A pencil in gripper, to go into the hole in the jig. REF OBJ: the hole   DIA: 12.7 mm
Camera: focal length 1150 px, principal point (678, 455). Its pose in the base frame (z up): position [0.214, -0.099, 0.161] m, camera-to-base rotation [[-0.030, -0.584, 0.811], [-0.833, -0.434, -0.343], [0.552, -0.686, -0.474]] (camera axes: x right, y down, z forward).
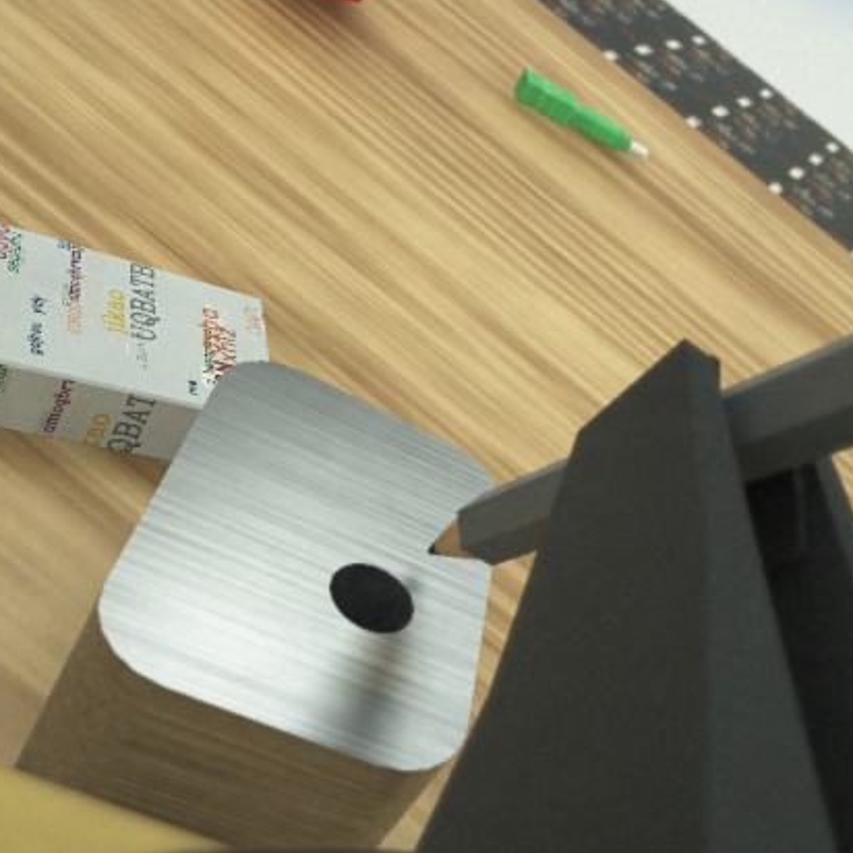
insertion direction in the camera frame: [-0.55, 0.69, 0.47]
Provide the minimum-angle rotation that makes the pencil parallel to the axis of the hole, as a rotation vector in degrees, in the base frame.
[-9, 30, 0]
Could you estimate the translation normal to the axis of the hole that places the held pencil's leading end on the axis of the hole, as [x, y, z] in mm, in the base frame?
[-10.9, 5.9, 0.0]
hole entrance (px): (372, 597)
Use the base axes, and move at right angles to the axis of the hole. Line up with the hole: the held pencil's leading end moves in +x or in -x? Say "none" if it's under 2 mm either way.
-x
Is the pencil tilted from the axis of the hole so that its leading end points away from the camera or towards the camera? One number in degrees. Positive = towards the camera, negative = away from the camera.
-27.8
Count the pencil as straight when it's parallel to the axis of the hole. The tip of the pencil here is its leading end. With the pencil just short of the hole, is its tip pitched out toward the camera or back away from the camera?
Back away from the camera
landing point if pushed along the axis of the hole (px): (421, 563)
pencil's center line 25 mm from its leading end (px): (513, 519)
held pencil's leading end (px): (430, 551)
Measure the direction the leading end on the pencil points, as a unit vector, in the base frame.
[0.50, 0.14, -0.85]
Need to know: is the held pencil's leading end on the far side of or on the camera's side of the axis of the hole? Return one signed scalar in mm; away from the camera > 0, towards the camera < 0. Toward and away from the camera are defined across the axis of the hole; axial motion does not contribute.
12.0
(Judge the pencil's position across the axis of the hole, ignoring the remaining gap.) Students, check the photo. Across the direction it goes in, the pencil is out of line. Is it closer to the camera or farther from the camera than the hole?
Farther
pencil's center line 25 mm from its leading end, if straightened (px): (511, 435)
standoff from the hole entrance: 2.9 mm
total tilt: 31.3 deg
